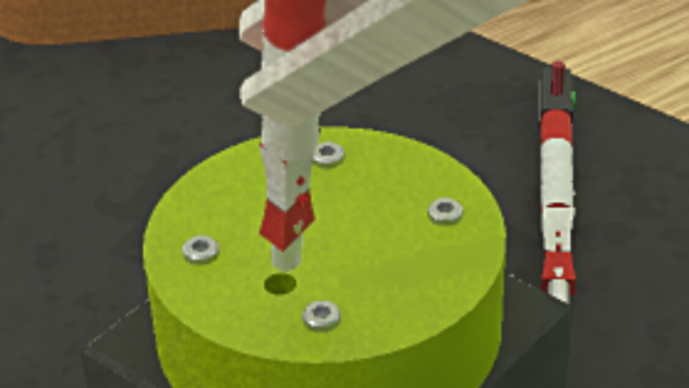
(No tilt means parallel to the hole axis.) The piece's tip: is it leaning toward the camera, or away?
away

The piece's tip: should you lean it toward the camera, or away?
toward

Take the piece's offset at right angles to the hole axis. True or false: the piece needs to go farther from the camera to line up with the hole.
True

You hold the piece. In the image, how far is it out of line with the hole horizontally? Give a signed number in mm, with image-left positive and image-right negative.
-1 mm

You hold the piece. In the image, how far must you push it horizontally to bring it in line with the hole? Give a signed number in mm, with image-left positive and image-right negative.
+1 mm

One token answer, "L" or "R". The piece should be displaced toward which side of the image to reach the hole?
L

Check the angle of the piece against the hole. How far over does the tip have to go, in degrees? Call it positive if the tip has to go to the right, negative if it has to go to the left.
+3°

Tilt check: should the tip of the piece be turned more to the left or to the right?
right

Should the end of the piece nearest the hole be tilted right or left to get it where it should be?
right
